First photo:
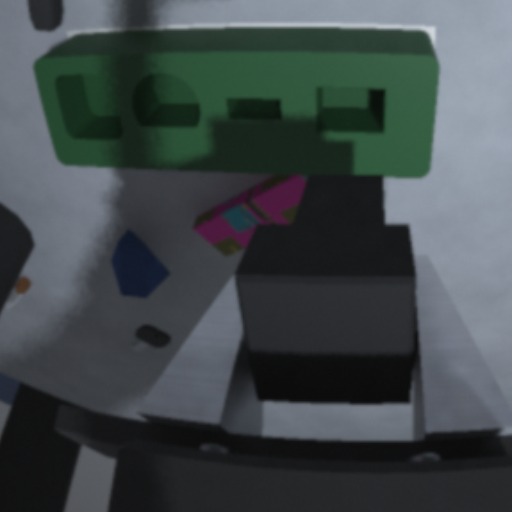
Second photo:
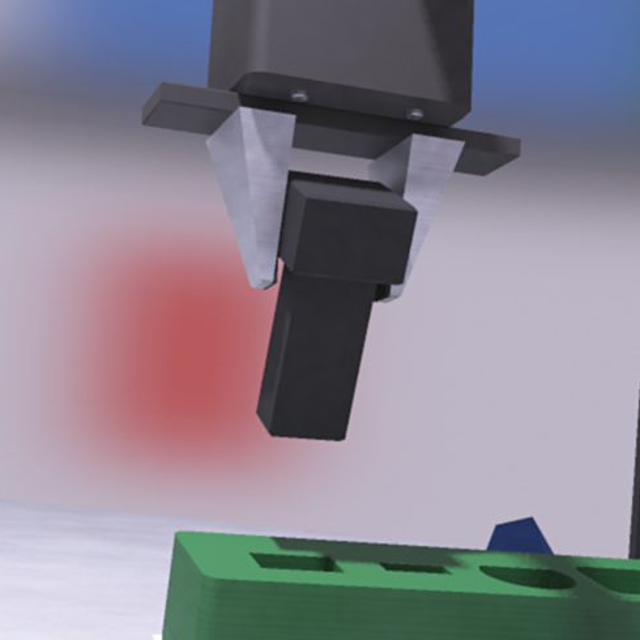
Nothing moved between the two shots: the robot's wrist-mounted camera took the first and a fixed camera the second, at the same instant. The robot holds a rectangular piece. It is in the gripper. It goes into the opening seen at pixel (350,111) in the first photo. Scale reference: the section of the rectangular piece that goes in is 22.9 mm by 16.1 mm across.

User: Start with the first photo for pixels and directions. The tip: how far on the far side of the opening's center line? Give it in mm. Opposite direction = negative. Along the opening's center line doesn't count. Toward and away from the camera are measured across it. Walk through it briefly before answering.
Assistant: The first photo: tip at (346, 197), opening at (350, 111)
The second photo: tip at (299, 429), opening at (297, 561)
Let g be the gap along the axis, d the offset away from the first photo's camera, and s the offset to the right in the first photo
s ≈ 1.6 mm
In the first photo it looks 27.1 mm out along the axis: 0.43 g + 0.9 d - 0.01 s = 27.1
In the second photo it looks 37.1 mm out along the axis: 0.97 g + 0.23 d - 0.05 s = 37.1
Solving: g = 35.2 mm, d = 13.3 mm
Answer: 13.3
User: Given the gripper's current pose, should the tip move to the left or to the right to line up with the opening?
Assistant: left
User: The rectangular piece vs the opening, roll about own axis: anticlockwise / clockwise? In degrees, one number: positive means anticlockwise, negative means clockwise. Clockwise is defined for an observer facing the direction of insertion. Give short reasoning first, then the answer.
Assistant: Across its tip, its midline runs from (314, 197) to (379, 197)
Matched to the opening, that would run from (314, 196) to (379, 198)
So it's rolled about 2° anticlockwise
Answer: 2
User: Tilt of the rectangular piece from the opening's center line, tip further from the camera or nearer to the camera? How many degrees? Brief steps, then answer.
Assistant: If it were straight, the rectangular piece would be seen about 35° from end-on
It's seen about 24° from end-on
Its back end leans 35 - 24 = 11° nearer to the camera, so its tip points further from the camera
Answer: further, 11°
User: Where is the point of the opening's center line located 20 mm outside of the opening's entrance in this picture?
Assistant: (347, 137)
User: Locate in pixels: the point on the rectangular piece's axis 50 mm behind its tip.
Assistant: (335, 285)
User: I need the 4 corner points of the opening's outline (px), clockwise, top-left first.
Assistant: (316, 87), (385, 89), (383, 133), (317, 131)
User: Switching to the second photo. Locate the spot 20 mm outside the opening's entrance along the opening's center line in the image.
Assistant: (306, 491)
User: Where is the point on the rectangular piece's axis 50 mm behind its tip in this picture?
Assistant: (331, 265)
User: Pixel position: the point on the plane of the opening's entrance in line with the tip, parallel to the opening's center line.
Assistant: (283, 549)
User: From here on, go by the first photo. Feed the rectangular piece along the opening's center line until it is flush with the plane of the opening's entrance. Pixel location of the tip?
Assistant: (351, 143)
